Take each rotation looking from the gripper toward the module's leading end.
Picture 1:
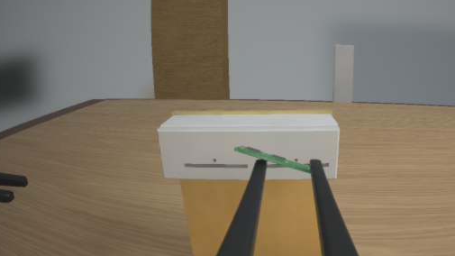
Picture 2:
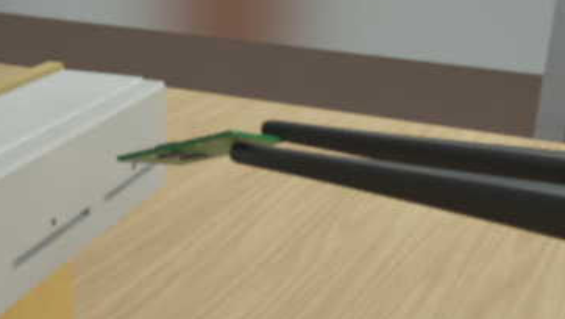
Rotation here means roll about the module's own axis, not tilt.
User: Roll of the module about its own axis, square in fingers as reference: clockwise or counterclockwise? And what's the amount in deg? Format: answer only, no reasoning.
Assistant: clockwise, 17°

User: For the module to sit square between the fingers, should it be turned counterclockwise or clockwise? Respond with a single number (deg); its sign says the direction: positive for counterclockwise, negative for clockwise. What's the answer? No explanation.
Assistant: 17
